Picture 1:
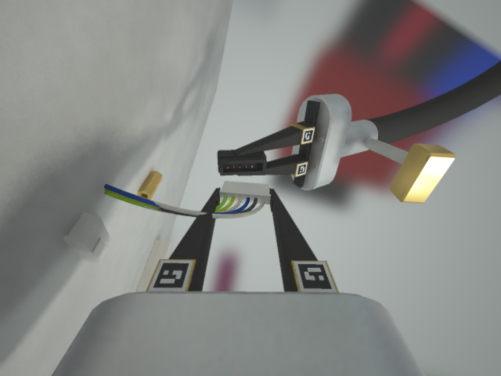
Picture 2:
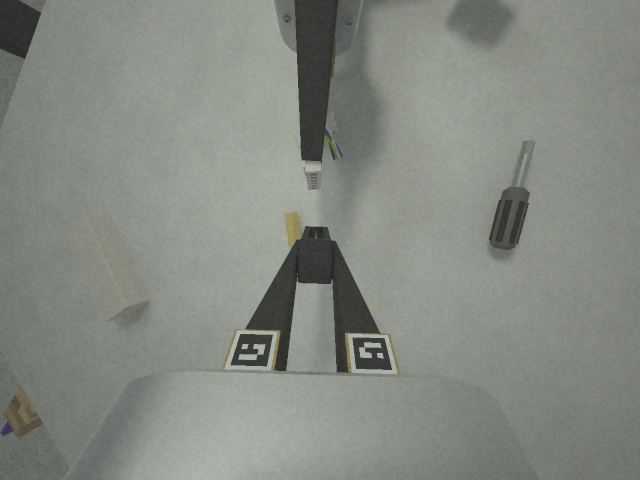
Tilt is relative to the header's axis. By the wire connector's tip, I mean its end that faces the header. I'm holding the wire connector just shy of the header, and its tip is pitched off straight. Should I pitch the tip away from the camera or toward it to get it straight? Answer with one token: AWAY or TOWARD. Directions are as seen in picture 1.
AWAY
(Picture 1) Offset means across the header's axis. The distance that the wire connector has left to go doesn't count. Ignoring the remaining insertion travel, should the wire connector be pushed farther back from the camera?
No.
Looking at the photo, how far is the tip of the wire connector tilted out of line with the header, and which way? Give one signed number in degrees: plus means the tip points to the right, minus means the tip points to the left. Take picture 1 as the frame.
15°
